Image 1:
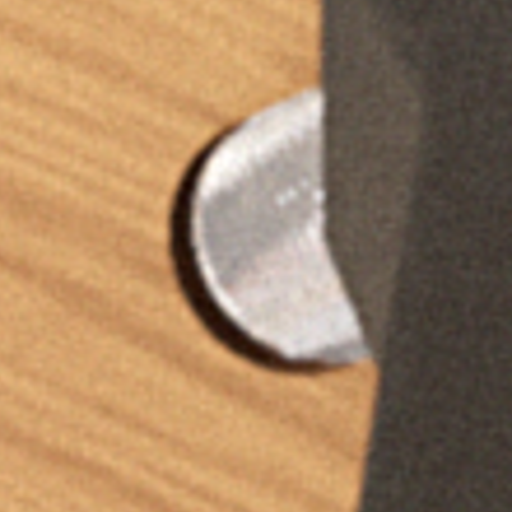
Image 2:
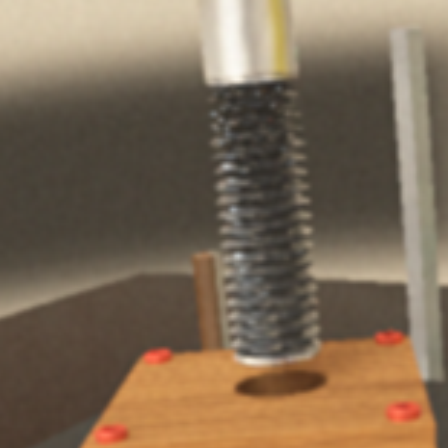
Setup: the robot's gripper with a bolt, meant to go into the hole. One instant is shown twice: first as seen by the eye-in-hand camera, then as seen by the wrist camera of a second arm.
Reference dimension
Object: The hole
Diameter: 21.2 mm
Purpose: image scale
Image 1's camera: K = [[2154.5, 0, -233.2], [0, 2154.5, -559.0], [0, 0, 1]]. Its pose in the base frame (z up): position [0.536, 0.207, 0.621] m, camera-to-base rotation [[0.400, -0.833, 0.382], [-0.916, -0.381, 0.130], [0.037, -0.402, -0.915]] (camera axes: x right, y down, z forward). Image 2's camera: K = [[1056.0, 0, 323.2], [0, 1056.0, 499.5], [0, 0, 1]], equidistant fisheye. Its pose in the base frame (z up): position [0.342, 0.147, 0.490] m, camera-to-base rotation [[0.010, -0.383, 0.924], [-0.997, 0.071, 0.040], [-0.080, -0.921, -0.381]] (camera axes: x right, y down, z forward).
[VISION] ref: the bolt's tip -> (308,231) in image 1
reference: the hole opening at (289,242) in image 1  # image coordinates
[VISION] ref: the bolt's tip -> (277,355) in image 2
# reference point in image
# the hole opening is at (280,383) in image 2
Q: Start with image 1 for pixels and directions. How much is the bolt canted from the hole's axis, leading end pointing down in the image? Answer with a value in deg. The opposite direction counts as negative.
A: 0
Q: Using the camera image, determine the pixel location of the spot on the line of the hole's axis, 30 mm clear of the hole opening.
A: (395,217)
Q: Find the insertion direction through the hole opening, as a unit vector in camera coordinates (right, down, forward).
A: [-0.04, 0.40, 0.91]
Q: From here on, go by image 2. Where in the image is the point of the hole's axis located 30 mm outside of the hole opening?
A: (268,250)
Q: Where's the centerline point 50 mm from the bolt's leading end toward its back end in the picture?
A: (256,129)
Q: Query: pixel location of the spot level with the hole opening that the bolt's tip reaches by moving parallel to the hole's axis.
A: (279,382)
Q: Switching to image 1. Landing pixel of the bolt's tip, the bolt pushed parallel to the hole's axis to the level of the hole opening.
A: (288,236)
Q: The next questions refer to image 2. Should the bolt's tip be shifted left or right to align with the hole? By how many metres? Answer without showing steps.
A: right, 0.0002 m
